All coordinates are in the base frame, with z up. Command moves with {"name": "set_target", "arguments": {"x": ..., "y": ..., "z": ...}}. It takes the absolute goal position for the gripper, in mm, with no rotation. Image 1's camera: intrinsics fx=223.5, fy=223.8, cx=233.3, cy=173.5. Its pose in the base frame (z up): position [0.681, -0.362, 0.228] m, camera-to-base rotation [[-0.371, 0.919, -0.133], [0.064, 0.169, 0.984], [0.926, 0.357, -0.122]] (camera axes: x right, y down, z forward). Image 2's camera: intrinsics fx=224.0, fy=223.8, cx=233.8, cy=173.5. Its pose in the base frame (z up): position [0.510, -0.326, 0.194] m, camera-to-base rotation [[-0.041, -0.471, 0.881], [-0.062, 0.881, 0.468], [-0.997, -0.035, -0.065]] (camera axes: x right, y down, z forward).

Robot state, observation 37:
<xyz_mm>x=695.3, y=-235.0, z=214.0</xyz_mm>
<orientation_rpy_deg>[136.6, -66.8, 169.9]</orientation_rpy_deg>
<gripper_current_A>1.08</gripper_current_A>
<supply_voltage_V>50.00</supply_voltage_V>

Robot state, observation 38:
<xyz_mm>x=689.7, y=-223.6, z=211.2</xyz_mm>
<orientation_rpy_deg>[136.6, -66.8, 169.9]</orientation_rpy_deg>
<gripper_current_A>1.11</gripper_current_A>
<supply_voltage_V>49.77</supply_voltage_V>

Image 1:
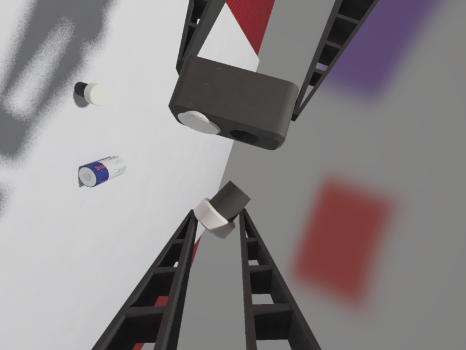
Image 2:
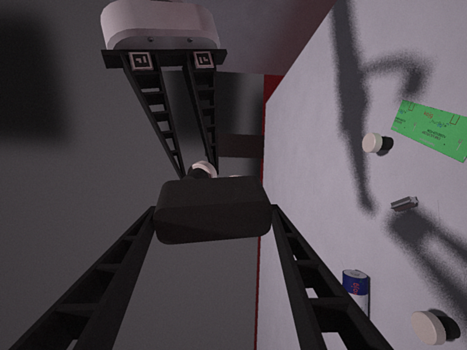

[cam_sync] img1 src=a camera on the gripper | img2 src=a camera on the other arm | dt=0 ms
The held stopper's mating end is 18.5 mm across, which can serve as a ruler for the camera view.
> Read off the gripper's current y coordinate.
-223.6 mm
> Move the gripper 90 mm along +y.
{"name": "set_target", "arguments": {"x": 689.7, "y": -133.6, "z": 211.2}}
